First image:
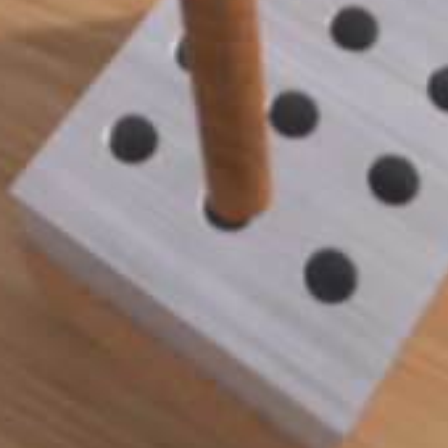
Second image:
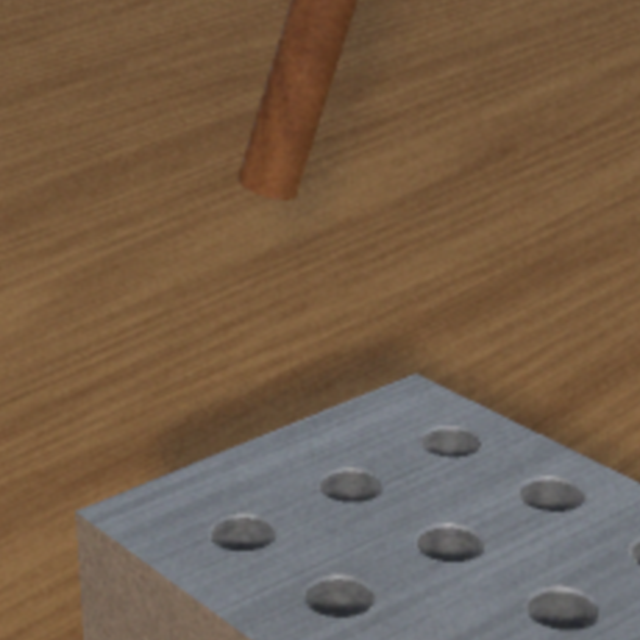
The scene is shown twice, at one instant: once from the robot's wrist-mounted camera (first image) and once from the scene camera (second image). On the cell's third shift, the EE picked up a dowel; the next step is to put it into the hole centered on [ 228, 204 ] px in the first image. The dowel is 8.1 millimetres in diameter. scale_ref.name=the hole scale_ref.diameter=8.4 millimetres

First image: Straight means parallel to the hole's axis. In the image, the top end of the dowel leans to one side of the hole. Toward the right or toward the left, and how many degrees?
Toward the left, 9°
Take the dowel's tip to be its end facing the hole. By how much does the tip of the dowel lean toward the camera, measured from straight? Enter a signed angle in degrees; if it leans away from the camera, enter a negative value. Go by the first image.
15°
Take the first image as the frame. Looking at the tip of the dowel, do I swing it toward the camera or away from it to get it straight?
Away
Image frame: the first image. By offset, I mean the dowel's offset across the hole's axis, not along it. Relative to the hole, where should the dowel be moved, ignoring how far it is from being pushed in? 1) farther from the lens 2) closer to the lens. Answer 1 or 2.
1
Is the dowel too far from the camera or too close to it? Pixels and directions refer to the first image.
Too close to the camera, by 11 mm.
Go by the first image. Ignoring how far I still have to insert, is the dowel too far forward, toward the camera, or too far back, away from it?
It's too far forward.
